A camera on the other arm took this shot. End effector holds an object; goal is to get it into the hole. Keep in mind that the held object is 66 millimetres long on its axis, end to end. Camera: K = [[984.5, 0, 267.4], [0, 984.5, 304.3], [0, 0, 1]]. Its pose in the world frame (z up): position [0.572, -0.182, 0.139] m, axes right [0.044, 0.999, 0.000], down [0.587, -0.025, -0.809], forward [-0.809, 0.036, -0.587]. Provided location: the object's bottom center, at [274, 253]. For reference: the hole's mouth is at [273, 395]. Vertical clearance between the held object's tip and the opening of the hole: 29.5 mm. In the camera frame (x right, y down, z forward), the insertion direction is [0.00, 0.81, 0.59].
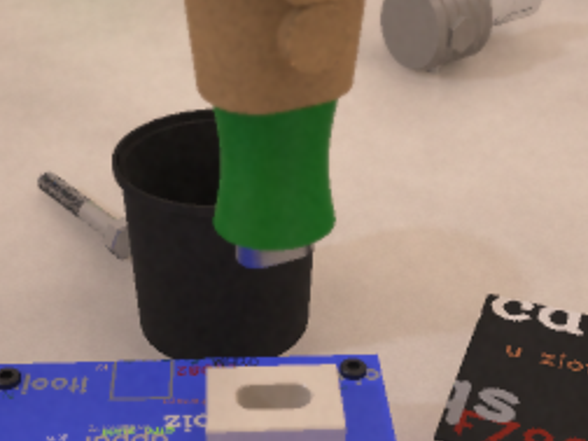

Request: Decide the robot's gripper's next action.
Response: Twist the object 24.2 degrees clockwise, as seen from its back end. Then push it straight in.

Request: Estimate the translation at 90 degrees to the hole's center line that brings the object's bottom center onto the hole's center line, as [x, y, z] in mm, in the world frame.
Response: [-0.2, 0.0, 0.0]

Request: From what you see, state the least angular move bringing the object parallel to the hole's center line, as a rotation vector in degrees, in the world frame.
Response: [0, 1, 0]

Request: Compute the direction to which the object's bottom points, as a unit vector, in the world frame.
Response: [0.01, 0.00, -1.00]

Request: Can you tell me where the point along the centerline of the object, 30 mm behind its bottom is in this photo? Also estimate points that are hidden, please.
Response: [275, 70]

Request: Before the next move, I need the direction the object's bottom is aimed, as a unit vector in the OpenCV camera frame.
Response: [0.00, 0.82, 0.58]

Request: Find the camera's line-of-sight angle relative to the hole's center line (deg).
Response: 48.8 degrees

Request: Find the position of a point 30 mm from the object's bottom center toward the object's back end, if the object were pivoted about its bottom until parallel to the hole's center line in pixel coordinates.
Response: [275, 71]

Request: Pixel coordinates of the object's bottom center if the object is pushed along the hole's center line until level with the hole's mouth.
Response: [273, 396]
